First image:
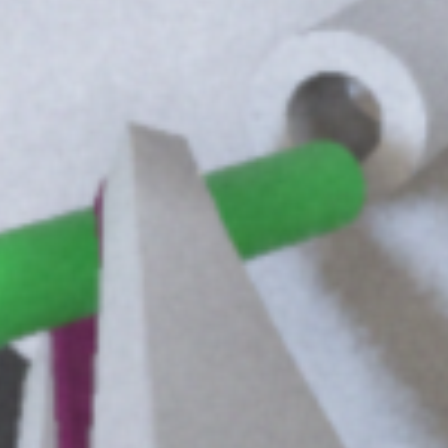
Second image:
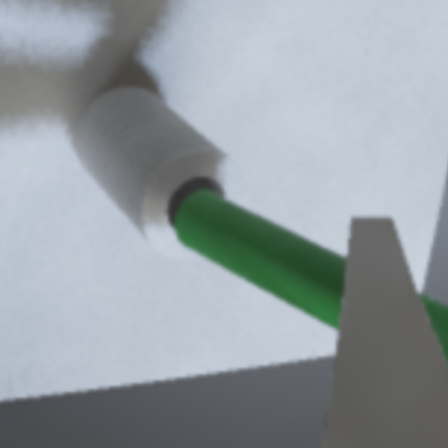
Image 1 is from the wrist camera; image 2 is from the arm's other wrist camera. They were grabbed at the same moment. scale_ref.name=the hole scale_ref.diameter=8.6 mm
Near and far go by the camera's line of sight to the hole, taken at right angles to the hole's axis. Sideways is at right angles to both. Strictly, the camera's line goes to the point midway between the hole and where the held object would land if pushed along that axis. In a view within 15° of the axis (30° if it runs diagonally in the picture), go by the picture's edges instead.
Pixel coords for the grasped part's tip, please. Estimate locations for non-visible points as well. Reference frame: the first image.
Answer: (324, 185)
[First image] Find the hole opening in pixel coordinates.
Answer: (333, 120)
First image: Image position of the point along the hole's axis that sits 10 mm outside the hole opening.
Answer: (291, 150)
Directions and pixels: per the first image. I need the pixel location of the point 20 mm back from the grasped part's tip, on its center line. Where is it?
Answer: (178, 232)
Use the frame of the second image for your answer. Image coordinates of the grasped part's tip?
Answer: (199, 219)
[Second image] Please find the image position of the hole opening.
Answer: (197, 207)
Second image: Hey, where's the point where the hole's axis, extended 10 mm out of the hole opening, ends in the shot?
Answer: (230, 239)
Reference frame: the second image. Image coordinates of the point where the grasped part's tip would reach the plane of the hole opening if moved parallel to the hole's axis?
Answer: (174, 195)
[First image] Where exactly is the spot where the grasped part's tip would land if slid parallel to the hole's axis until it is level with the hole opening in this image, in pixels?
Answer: (355, 161)
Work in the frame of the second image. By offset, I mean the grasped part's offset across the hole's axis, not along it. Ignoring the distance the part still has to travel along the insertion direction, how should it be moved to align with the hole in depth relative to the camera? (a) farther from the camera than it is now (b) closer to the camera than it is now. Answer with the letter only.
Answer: a
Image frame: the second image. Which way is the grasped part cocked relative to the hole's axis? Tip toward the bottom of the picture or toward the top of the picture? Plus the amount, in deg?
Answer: Down, 11.2°
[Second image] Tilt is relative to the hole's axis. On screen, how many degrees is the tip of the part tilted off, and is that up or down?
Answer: 11.2°, down
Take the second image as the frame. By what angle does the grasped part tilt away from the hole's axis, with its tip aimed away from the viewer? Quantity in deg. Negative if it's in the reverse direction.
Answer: -7.3
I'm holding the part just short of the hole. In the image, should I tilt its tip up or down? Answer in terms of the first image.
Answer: Up
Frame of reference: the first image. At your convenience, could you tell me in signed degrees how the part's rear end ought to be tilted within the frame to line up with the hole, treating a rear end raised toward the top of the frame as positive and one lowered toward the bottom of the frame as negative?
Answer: -2.9°
